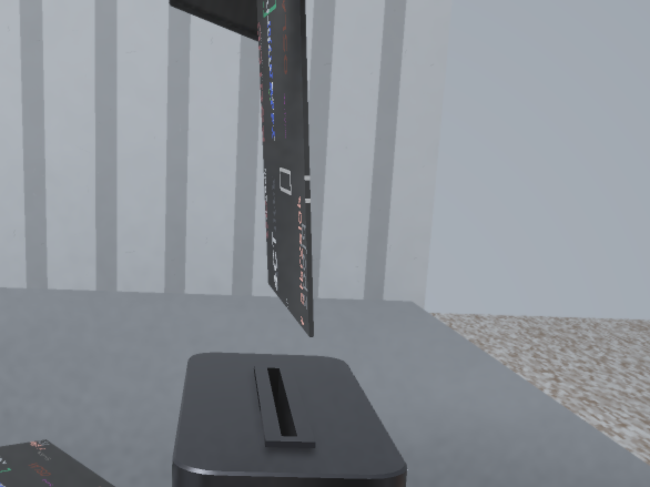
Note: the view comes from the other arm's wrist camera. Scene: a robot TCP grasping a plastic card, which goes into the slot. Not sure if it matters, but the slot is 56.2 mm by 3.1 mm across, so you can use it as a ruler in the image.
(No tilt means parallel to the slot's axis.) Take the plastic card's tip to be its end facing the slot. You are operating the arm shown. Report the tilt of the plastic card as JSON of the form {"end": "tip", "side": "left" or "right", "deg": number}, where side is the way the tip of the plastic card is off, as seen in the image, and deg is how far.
{"end": "tip", "side": "right", "deg": 4.8}
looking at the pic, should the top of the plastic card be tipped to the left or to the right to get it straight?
right
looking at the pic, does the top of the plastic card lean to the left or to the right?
left
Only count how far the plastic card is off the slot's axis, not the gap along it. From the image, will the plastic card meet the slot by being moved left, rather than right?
Yes
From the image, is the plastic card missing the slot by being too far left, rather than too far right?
No
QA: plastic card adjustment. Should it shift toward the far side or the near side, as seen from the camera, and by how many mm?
Far side, 7.5 mm
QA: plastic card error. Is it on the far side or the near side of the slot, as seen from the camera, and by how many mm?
Near side, 7.5 mm
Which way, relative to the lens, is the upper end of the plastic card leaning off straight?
Toward the lens
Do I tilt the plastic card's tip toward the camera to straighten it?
Yes.
